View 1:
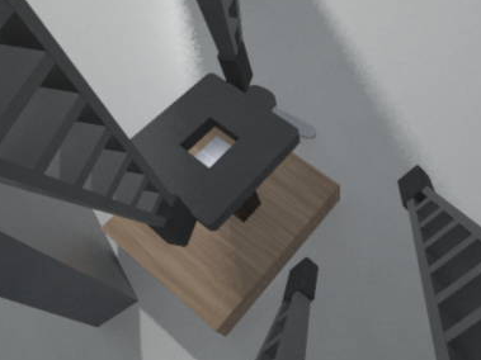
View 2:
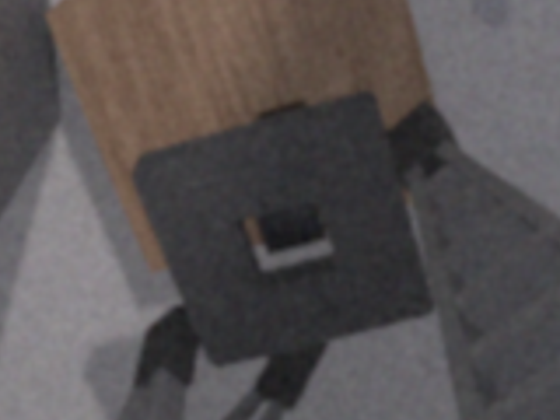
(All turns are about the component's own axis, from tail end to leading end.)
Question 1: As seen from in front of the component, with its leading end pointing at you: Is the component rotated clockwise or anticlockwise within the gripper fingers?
anticlockwise
